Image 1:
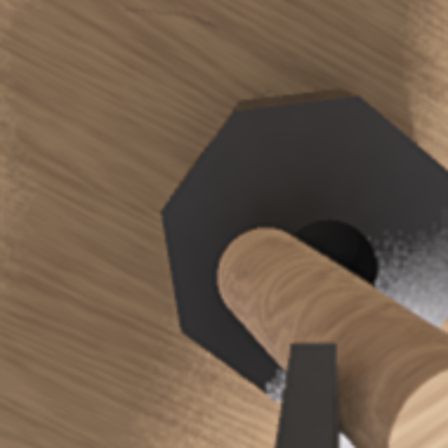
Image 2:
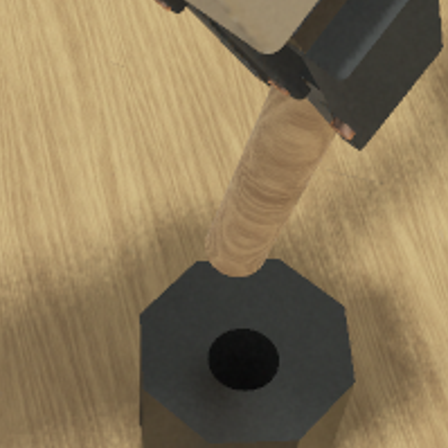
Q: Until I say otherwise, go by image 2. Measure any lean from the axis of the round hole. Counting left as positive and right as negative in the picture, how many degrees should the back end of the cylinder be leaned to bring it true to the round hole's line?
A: 9°
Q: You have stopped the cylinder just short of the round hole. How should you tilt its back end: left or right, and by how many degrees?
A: Left, 9°
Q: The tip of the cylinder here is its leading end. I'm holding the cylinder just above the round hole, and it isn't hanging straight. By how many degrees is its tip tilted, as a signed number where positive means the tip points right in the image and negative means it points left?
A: -9°
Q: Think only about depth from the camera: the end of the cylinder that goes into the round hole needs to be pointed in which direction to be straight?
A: Toward the camera
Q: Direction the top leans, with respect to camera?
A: Toward the camera.
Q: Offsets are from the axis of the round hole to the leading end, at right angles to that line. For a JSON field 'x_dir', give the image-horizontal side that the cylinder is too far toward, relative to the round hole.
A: left
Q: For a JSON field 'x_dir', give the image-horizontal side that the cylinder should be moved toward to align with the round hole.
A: right
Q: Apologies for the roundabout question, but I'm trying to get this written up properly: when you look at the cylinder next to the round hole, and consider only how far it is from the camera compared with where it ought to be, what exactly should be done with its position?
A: Move it closer to the camera
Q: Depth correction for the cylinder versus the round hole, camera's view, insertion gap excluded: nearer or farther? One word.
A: nearer
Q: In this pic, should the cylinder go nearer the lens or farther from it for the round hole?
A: Nearer
